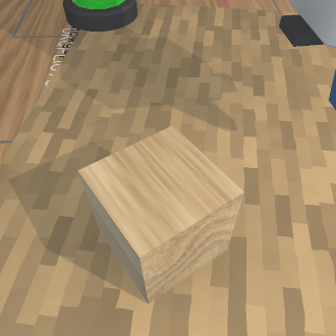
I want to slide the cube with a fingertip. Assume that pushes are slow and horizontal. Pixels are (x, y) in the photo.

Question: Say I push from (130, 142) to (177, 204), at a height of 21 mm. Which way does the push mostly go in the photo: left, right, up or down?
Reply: down

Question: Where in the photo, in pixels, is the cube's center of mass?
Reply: (160, 214)

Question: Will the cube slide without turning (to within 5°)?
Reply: No.
